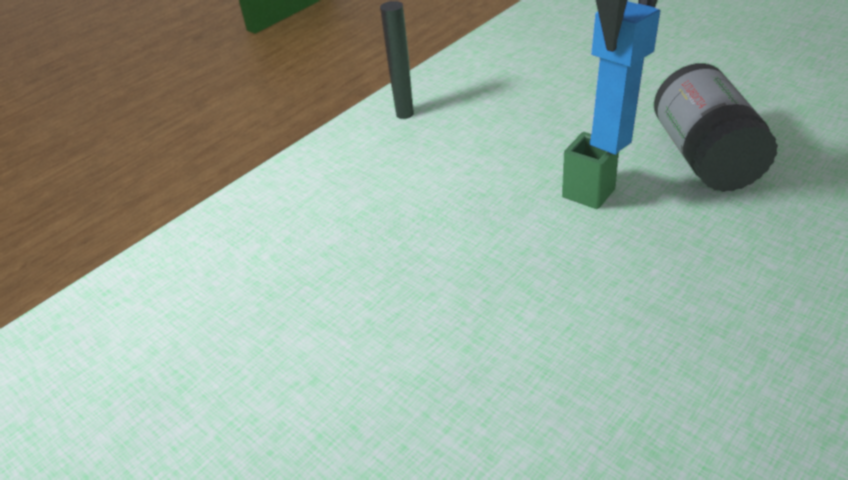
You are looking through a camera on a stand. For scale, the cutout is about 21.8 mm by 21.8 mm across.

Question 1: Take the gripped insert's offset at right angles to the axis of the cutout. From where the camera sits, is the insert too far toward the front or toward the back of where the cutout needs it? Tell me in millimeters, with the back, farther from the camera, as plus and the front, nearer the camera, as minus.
-7.1 mm
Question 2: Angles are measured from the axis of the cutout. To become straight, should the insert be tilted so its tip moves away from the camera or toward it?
It should be tilted so its tip moves away from the camera.
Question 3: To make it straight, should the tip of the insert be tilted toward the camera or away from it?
The tip should be tilted 5° away from the camera.
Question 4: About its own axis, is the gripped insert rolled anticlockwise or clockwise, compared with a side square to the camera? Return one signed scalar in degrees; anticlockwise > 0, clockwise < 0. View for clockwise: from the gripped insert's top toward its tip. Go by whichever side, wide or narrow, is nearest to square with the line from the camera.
-30
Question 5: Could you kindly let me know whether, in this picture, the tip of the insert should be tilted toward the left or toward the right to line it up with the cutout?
The tip should be tilted toward the right.
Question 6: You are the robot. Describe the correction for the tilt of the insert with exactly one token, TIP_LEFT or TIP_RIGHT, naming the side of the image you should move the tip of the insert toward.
TIP_RIGHT
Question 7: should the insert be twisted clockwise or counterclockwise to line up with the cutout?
counterclockwise
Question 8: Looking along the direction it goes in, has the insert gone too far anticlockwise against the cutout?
No
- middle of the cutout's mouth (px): (592, 147)
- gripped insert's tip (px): (611, 143)
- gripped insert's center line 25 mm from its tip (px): (615, 112)
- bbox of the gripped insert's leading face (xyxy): [590, 133, 631, 154]
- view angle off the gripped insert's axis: 60 deg
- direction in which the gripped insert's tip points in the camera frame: [0.04, 0.79, 0.61]
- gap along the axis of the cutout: 9.1 mm
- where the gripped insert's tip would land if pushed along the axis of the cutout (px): (610, 153)
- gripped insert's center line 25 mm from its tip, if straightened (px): (613, 114)
